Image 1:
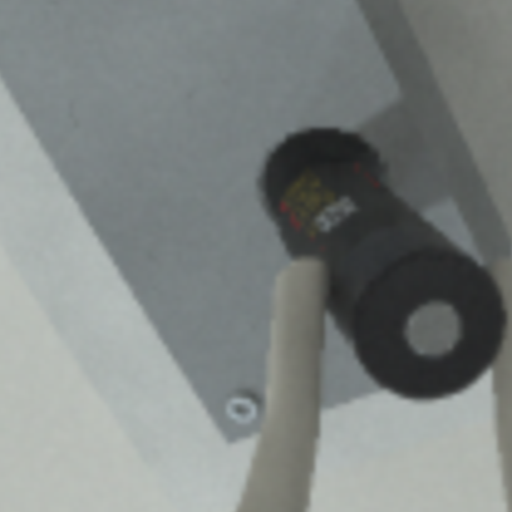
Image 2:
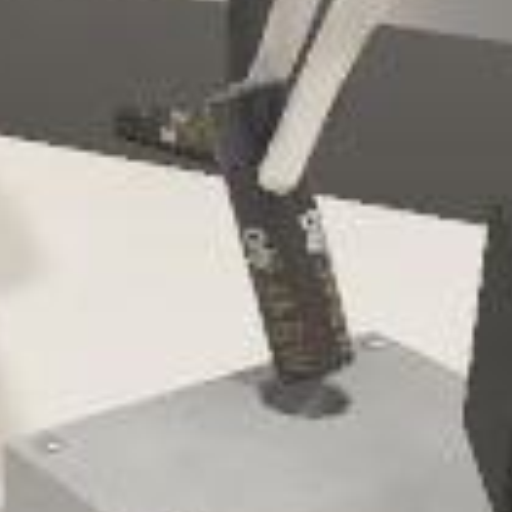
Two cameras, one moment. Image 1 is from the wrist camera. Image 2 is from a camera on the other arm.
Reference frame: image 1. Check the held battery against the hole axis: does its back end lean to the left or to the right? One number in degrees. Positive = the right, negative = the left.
12
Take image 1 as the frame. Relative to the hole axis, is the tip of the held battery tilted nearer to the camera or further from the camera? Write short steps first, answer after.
Tip at [333, 218]
50 mm back along its center line: [431, 326]
If it were straight, that would be at [293, 467]
The difference has a component of 139.6 px nearer to the camera
At about 8.9 px/mm, that's 139.6 / 8.9 = 15.7 mm
Its back end leans asin(15.7 / 50) = 18° that way, so its tip points further from the camera
Answer: Further
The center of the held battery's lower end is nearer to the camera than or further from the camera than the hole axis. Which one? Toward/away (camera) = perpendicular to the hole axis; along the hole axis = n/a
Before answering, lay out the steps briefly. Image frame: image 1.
Image 1: tip at [333, 218], hole at [324, 186]
Image 2: tip at [316, 368], hole at [304, 396]
Let g be the gap along the axis, d the offset away from image 1's camera, and s the offset to the right in image 1
s ≈ 1.8 mm
In image 1 it looks 3.6 mm out along the axis: 0.45 g + 0.89 d - 0.01 s = 3.6
In image 2 it looks 5.0 mm out along the axis: 0.9 g + 0.08 d + 0.43 s = 5.0
Solving: g = 4.5 mm, d = 1.8 mm
Answer: Further
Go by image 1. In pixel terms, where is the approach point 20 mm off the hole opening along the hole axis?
[309, 264]
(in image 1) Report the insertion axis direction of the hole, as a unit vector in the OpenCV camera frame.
[0.03, -0.55, 0.83]
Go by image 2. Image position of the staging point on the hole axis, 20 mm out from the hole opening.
[317, 291]
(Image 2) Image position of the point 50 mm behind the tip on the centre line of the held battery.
[244, 90]
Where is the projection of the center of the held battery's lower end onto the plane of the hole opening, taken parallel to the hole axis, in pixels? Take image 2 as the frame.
[313, 391]
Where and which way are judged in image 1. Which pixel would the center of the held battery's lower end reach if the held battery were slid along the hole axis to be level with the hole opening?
[336, 201]
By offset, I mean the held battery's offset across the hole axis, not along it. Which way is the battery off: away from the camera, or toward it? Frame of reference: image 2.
away
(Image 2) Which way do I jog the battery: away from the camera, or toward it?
toward
